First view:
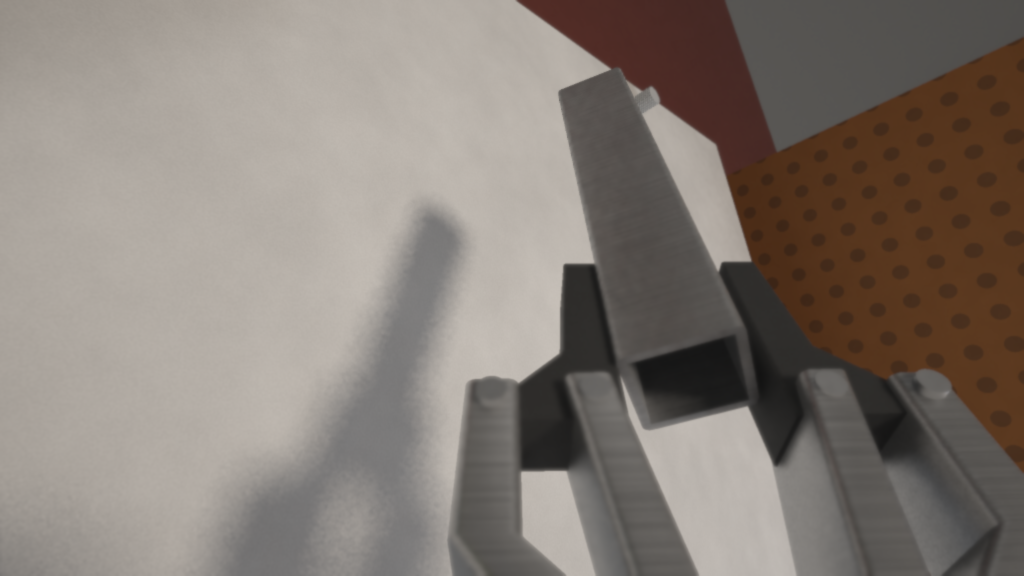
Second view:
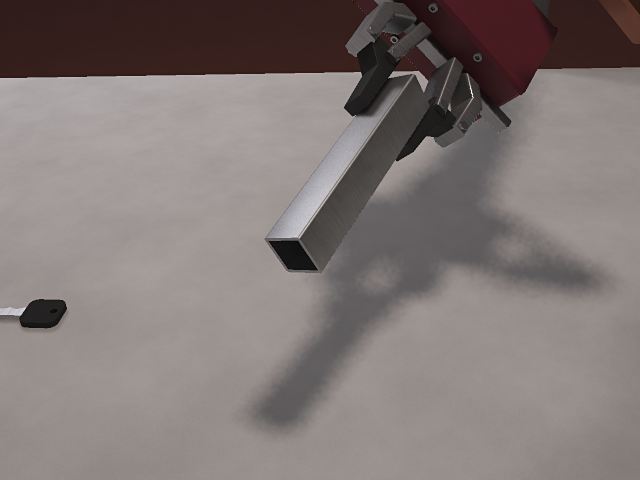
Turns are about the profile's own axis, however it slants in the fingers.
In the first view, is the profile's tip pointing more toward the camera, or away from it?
Away

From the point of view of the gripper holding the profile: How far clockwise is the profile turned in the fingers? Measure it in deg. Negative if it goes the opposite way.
-21.9

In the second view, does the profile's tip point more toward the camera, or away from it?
Toward

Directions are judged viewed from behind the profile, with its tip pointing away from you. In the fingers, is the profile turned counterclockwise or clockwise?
Counterclockwise
